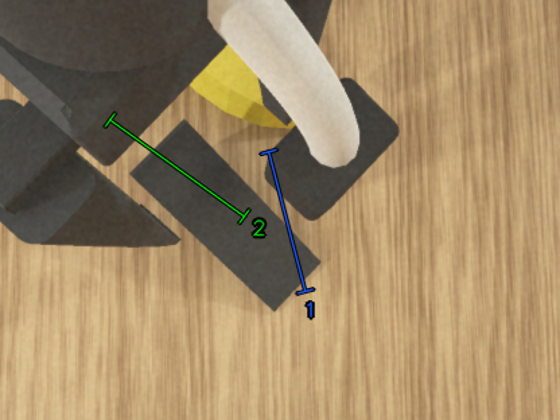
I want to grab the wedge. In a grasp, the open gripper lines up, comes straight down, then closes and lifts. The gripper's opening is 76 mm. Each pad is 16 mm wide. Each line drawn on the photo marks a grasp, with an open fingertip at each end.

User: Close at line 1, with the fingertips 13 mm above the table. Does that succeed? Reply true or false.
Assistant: false
